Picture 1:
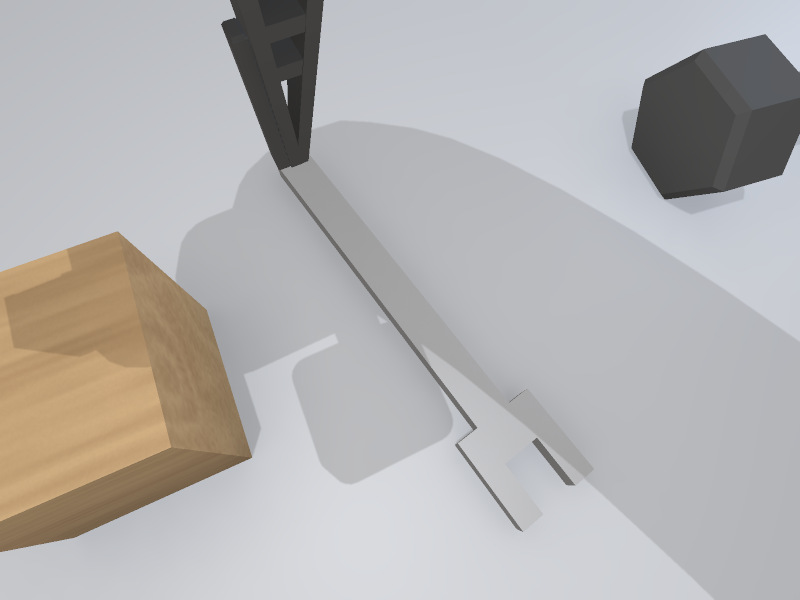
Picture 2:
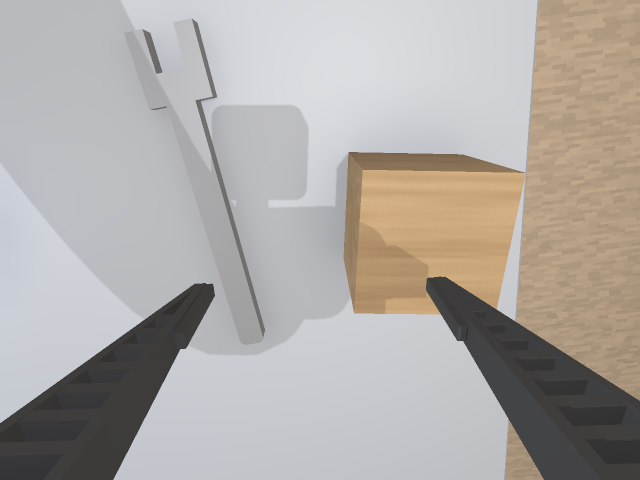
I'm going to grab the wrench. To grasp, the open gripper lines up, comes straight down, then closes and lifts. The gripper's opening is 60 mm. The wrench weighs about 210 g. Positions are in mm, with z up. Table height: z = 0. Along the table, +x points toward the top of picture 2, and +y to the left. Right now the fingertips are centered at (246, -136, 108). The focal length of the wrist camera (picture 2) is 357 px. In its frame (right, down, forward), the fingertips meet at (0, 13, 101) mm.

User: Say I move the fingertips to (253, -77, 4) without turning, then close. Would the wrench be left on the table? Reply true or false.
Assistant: false

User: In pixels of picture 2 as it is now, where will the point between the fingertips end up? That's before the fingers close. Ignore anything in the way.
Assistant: (211, 188)

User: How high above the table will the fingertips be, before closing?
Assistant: 4 mm

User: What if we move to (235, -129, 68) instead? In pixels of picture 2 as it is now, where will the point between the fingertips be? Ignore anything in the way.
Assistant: (301, 266)

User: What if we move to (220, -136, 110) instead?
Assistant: (320, 366)

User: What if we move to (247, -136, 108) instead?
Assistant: (320, 283)

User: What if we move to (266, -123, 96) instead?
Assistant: (277, 209)

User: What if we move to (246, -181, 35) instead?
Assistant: (411, 215)

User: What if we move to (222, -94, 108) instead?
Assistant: (182, 358)

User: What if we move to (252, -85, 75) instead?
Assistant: (179, 231)

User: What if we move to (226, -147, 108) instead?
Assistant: (356, 344)
